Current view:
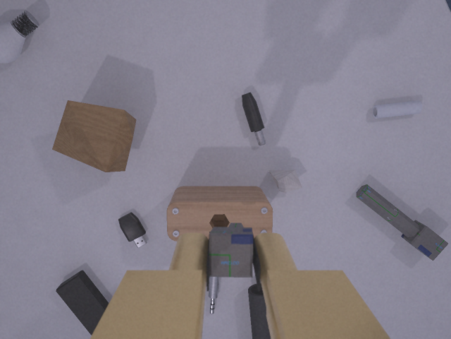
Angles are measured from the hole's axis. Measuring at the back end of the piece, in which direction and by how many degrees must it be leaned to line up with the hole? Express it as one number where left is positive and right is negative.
-3.6°
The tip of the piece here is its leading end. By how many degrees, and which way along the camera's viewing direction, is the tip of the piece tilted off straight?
12.2° away from the camera
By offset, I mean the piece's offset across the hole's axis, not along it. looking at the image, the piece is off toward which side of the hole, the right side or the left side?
the right side
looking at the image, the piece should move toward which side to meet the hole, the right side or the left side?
the left side
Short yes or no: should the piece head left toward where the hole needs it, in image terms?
Yes
